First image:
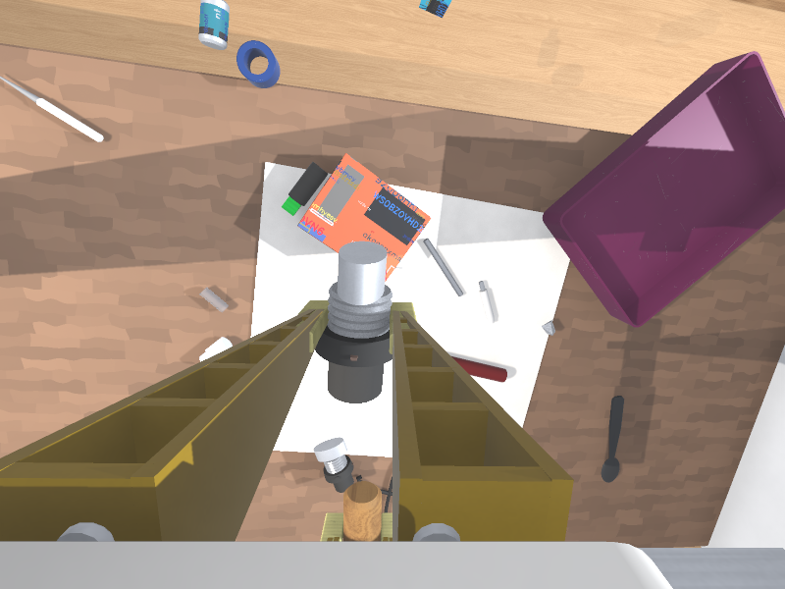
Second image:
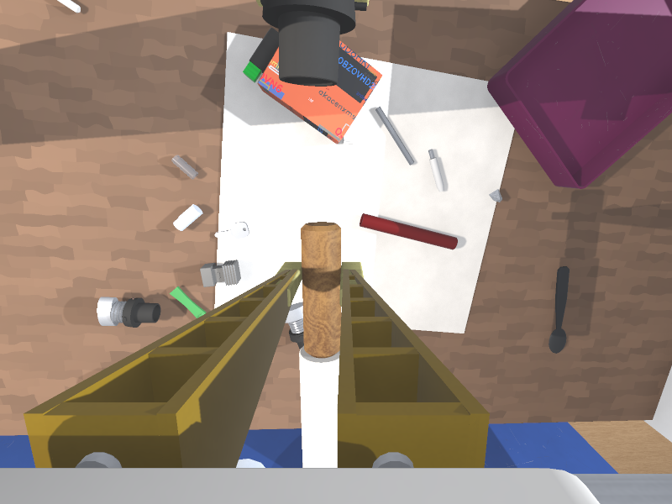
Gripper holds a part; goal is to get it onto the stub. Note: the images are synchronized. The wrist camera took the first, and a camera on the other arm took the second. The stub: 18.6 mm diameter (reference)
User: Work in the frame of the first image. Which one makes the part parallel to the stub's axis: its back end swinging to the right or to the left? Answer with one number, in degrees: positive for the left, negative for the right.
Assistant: 3

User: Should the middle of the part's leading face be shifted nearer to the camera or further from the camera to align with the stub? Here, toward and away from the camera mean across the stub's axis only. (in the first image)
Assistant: Further

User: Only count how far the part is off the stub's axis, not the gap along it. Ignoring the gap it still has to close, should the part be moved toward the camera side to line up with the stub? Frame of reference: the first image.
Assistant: No

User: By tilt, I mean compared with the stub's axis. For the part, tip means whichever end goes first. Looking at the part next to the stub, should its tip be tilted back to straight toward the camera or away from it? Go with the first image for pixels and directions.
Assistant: Its tip should be tilted back toward the camera.

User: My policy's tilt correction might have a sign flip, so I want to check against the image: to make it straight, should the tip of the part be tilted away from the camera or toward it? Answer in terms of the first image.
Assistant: The tip should be tilted toward the camera.

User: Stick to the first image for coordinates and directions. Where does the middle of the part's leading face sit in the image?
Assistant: (355, 387)

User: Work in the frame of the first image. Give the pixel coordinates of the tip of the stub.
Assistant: (362, 491)

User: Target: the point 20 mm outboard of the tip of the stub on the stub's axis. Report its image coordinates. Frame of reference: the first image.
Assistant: (363, 455)

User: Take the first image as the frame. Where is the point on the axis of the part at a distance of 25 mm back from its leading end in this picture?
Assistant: (358, 335)

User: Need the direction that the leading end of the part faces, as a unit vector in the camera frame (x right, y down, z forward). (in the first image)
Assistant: [-0.10, 0.94, 0.33]

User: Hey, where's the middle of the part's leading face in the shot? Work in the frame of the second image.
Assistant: (308, 81)

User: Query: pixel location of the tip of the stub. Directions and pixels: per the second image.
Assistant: (320, 223)

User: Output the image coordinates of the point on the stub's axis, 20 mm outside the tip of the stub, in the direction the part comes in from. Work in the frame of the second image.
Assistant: (320, 179)

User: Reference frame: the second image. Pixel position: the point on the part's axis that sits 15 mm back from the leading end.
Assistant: (309, 39)

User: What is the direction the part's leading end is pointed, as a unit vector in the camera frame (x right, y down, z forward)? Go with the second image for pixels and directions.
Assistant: [-0.06, 0.95, 0.32]

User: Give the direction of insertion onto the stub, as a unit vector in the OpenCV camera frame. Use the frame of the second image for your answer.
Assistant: [0.00, 0.98, 0.20]

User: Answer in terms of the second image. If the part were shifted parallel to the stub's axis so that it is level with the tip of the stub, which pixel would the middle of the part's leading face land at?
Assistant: (311, 226)

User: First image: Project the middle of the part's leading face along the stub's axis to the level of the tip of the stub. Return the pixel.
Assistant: (354, 503)
